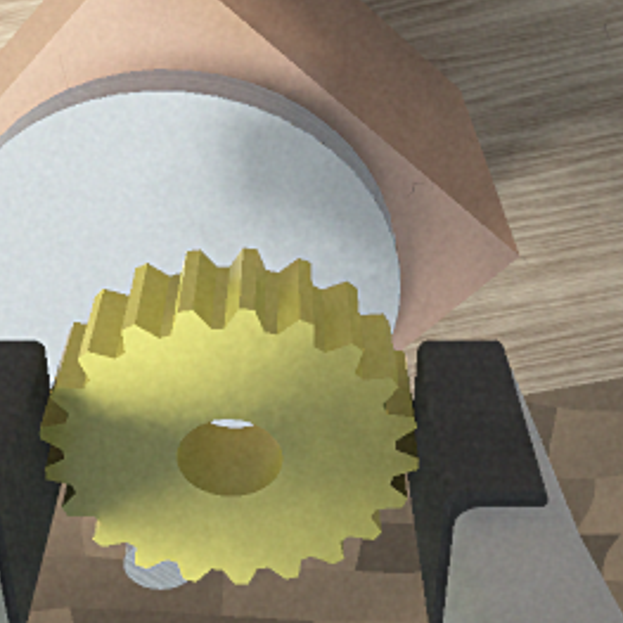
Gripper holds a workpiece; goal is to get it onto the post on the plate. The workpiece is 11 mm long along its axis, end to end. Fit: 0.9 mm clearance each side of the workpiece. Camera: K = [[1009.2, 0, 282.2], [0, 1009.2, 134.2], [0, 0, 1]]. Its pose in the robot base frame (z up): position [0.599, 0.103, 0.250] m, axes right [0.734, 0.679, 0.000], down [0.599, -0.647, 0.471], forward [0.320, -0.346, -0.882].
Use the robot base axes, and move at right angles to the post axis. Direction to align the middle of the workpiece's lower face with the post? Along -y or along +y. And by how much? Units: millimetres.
37.1 mm -y
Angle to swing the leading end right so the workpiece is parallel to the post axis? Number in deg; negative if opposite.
0
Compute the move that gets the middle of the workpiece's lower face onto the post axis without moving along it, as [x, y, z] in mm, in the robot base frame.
[17.7, -37.1, 0.0]
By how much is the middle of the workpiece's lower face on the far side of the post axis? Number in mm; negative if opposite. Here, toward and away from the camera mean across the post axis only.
-40.4
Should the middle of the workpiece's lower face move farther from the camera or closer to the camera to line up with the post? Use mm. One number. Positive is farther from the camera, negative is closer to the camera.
40.4
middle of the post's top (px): [159, 565]
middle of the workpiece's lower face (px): [234, 391]
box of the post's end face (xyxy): [123, 541, 194, 589]
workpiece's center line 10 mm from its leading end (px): [230, 452]
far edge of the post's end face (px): [157, 589]
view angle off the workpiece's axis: 43°
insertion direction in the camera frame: [0.00, -0.47, 0.88]
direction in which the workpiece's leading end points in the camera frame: [0.00, -0.48, 0.88]
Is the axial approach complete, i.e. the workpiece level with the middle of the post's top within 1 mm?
no
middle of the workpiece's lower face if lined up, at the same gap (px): [154, 602]
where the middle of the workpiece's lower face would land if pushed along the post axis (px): [236, 358]
